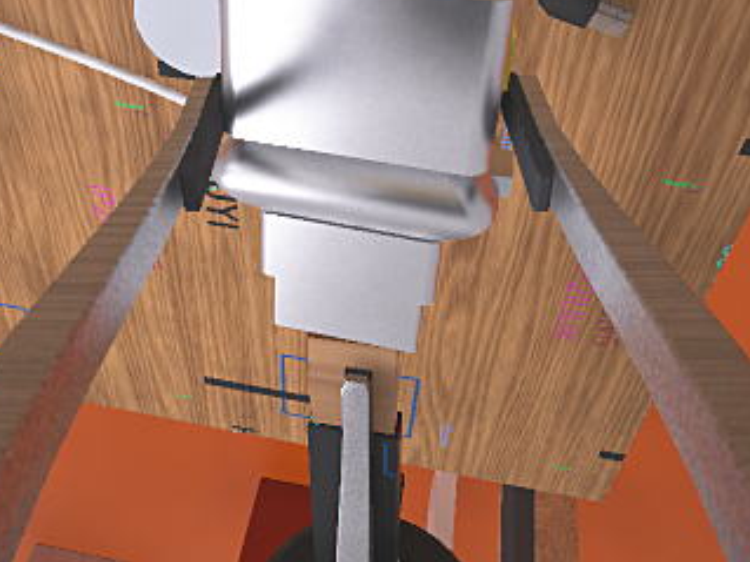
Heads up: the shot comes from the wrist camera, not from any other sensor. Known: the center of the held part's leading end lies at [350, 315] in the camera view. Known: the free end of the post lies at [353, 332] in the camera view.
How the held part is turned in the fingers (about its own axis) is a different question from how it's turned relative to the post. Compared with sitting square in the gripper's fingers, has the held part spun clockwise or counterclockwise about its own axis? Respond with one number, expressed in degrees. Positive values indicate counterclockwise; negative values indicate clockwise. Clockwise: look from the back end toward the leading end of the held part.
-12
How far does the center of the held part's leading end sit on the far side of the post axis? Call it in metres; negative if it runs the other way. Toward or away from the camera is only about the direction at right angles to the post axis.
-0.022
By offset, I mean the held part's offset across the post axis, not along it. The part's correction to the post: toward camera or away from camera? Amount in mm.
Away from camera, 22 mm.
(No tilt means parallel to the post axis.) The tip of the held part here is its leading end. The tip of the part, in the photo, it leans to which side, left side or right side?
left
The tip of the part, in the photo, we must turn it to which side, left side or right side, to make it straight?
right
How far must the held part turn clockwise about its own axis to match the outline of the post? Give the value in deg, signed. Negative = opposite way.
-2
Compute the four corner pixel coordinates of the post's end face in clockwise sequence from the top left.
[313, 317], [399, 328], [395, 349], [307, 337]
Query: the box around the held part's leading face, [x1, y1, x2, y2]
[272, 279, 425, 354]
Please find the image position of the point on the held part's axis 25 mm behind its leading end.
[357, 214]
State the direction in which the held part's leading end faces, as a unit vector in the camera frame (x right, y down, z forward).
[-0.05, 0.87, 0.49]
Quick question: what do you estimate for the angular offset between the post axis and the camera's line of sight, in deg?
45
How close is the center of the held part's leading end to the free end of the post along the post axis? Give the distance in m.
0.027 m
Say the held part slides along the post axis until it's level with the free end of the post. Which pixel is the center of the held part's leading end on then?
[352, 408]
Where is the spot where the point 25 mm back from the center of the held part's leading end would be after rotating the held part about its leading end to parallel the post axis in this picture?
[348, 214]
